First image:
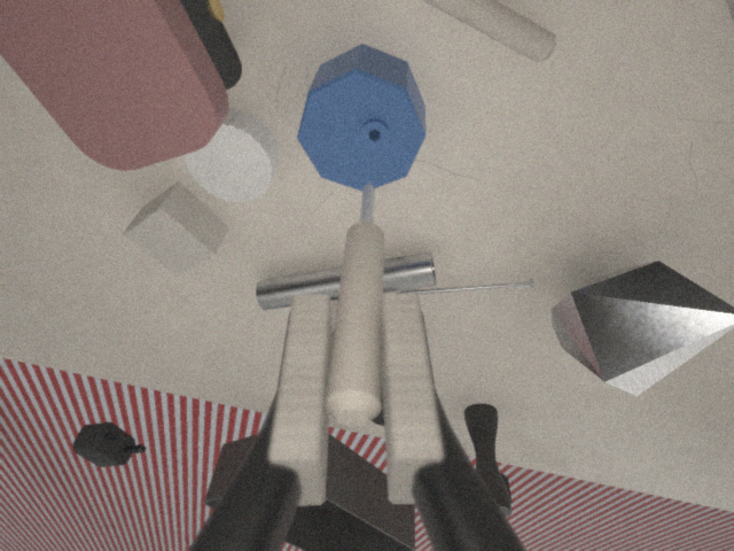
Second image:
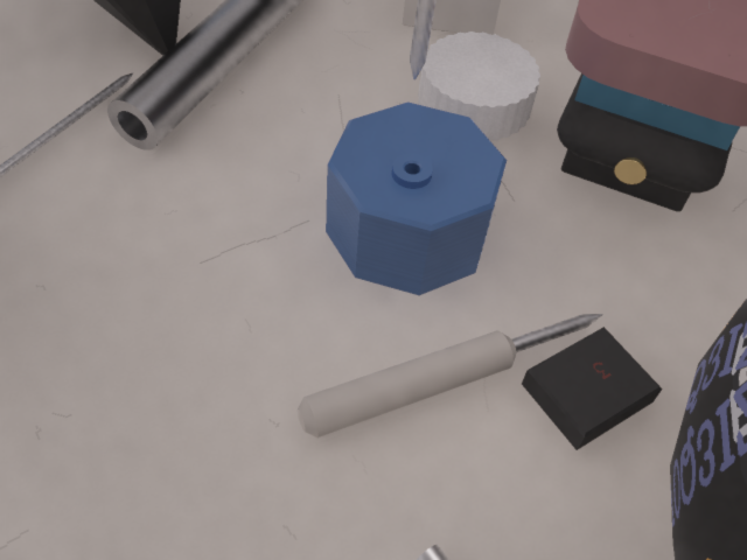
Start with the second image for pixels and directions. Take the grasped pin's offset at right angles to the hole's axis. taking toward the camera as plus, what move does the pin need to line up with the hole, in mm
+1.4 mm
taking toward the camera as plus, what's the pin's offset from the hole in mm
-1.4 mm
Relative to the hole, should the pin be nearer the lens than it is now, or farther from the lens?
Nearer
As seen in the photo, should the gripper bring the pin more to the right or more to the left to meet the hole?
It should bring it more to the right.
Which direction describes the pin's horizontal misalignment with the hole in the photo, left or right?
Left
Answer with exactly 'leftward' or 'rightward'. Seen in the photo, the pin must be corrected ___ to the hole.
rightward
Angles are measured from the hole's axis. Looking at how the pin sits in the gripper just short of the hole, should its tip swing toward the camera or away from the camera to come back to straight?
Its tip should swing 4° toward the camera.
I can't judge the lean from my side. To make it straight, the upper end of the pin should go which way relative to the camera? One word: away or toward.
away
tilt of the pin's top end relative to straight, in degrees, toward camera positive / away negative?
+4°
